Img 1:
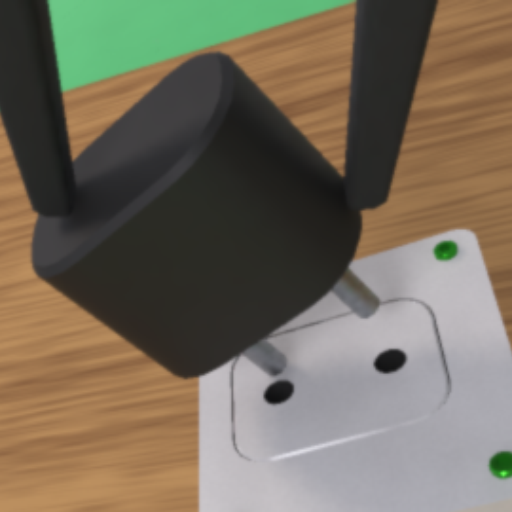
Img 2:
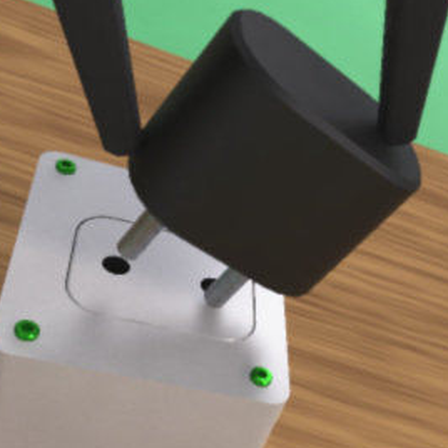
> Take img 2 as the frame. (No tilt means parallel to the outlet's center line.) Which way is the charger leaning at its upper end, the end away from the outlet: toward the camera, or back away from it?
Back away from it
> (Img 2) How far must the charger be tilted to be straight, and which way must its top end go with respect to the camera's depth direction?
4.7 degrees, top end toward the camera
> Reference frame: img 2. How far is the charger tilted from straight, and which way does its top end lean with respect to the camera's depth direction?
4.7 degrees, top end away from the camera
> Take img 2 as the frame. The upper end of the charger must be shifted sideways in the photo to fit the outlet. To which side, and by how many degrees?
Left, 20.4°
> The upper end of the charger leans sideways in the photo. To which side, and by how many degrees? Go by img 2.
Right, 20.4°
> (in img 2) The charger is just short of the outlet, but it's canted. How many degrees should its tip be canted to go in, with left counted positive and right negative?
-20.4°
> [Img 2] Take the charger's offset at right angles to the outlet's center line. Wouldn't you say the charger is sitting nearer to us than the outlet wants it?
Yes
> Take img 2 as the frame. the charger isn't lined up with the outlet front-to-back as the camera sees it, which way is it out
forward, toward the camera
